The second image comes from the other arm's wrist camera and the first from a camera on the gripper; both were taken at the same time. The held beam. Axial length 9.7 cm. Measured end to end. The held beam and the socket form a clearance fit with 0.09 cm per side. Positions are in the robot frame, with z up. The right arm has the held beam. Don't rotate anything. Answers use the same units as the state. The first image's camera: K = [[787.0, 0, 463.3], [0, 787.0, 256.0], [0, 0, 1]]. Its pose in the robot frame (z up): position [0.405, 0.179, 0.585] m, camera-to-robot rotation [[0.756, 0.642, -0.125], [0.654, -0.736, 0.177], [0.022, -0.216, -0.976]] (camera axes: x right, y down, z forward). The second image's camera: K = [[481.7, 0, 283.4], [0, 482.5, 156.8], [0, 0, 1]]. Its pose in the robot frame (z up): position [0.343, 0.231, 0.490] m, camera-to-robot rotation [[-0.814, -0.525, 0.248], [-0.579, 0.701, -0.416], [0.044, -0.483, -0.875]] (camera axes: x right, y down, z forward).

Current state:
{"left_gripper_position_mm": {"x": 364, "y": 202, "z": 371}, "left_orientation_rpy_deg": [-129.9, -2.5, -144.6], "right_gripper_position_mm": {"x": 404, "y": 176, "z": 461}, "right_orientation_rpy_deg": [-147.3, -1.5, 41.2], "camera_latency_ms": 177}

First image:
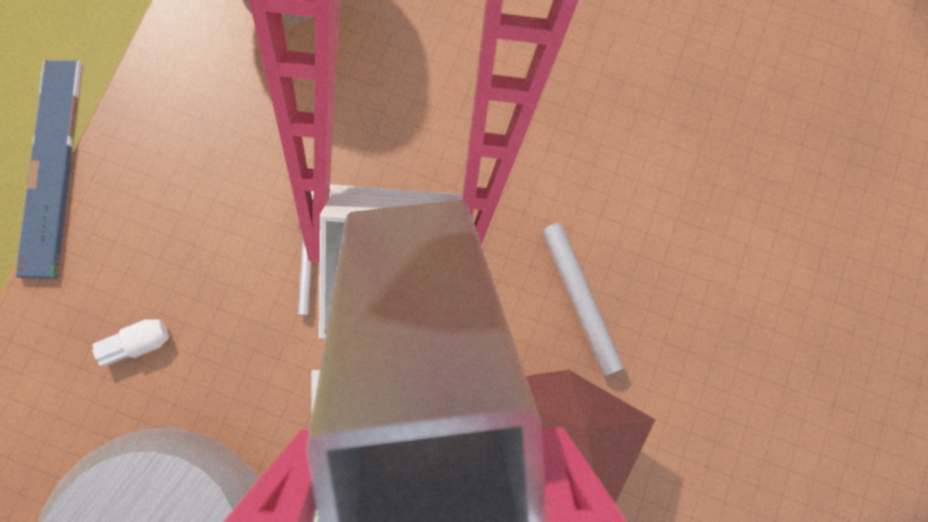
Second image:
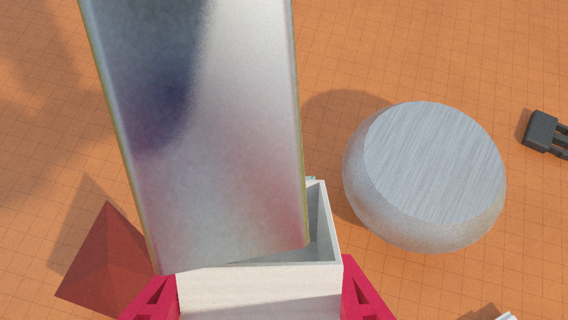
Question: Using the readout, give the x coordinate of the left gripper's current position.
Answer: 364
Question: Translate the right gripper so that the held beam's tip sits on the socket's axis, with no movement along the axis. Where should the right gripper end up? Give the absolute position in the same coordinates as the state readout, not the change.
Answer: {"x": 403, "y": 166, "z": 456}
